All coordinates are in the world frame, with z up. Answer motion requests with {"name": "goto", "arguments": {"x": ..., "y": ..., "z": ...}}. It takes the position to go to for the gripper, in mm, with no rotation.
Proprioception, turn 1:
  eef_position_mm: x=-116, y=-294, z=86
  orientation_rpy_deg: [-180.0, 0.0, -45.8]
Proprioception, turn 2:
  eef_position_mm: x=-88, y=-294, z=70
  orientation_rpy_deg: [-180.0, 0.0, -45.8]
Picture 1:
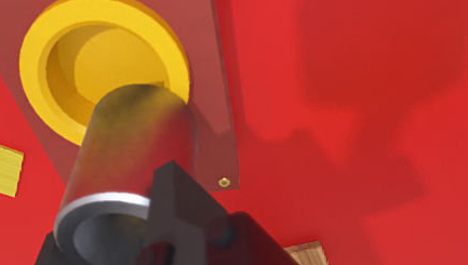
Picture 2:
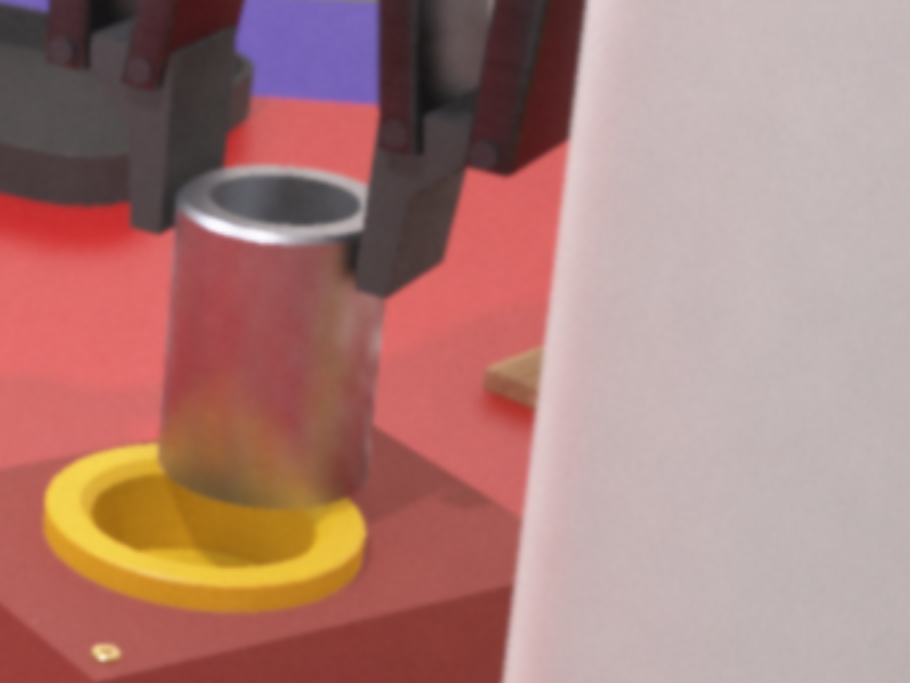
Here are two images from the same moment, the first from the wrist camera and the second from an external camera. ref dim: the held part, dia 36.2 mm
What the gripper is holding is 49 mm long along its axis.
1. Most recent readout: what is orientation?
[-180.0, 0.0, -45.8]
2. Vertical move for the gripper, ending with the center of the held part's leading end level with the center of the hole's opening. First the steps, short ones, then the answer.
Now at x=-88, y=-294, z=70
Move by x=0, y=0, z=-2
x: -88 + 0 = -88
y: -294 + 0 = -294
z: 70 - 2 = 68
Final answer: {"name": "goto", "arguments": {"x": -88, "y": -294, "z": 68}}
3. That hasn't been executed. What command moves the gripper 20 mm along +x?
{"name": "goto", "arguments": {"x": -68, "y": -294, "z": 70}}
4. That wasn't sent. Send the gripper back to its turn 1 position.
{"name": "goto", "arguments": {"x": -116, "y": -294, "z": 86}}
